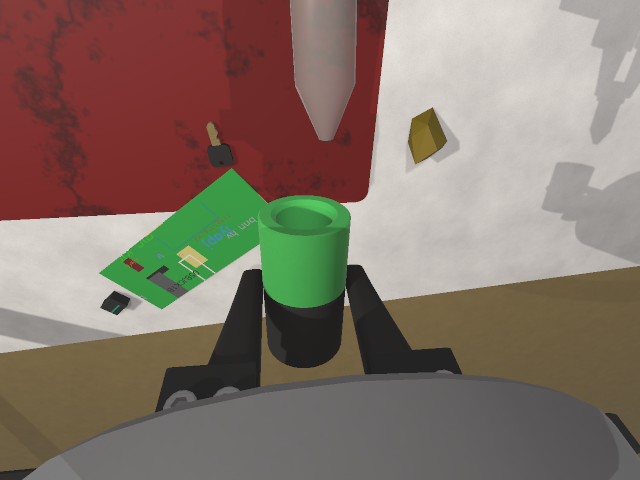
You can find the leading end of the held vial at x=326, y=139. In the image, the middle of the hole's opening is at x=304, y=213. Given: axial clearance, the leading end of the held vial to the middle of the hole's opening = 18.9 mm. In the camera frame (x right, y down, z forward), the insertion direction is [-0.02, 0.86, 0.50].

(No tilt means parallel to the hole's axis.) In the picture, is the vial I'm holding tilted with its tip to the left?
No
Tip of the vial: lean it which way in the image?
Left
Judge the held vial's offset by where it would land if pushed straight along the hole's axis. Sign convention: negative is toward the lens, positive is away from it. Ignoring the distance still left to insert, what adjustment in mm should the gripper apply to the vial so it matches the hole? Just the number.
4.0
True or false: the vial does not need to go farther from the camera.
False
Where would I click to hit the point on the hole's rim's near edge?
x=303, y=227
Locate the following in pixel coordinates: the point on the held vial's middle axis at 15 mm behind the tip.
x=324, y=55
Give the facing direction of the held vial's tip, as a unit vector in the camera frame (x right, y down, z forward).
[0.04, 0.86, 0.50]
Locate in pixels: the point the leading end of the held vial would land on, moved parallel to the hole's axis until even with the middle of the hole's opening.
x=323, y=221
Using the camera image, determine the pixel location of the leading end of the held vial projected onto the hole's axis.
x=304, y=133
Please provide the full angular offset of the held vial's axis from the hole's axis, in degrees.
3
